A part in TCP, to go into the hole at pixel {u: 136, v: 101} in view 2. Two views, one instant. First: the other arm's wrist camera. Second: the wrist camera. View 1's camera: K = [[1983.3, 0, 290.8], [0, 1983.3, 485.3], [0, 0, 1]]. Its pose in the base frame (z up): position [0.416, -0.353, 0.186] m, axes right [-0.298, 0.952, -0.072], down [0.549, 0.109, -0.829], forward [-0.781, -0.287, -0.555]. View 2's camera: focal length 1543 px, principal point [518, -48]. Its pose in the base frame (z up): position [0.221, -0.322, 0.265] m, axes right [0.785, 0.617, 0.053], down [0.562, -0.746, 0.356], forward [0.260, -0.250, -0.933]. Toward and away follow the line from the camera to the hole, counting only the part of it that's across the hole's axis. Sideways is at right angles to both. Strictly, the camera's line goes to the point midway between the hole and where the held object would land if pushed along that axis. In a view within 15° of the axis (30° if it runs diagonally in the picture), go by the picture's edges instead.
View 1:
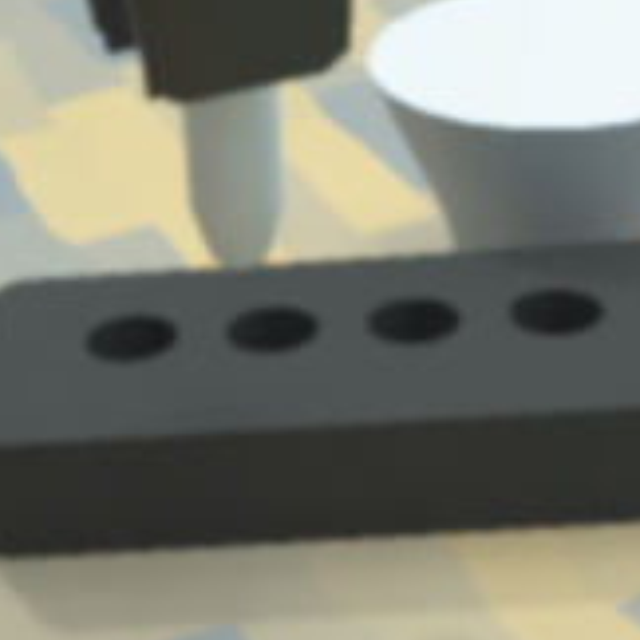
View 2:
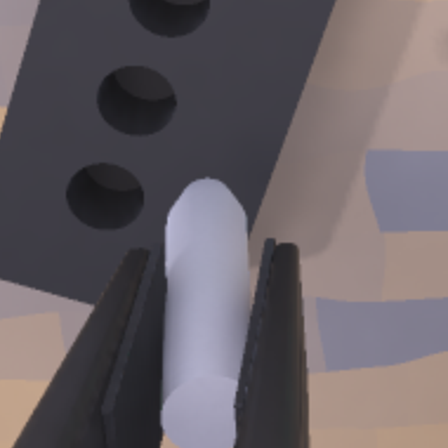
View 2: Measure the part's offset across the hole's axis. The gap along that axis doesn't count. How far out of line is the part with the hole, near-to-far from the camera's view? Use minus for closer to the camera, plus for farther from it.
+1.8 mm

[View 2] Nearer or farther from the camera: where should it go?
nearer

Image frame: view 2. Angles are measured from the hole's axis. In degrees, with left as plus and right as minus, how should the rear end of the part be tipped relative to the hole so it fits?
+8°

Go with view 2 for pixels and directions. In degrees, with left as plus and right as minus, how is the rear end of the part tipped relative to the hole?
-8°
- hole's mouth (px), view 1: [271, 329]
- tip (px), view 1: [240, 249]
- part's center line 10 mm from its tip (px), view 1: [234, 160]
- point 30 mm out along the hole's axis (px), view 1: [247, 59]
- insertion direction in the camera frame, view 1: [0.07, 0.83, 0.55]
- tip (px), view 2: [206, 200]
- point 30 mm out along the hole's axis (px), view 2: [88, 222]
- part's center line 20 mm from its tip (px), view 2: [207, 293]
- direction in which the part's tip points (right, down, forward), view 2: [-0.19, -0.36, 0.91]
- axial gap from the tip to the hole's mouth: 15.6 mm
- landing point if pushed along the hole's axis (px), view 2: [222, 139]
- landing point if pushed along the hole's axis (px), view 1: [253, 389]

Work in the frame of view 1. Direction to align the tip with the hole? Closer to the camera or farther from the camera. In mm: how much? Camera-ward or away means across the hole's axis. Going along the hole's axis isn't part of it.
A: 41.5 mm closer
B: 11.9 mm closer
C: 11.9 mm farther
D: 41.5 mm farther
C

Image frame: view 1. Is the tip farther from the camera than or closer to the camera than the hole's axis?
closer
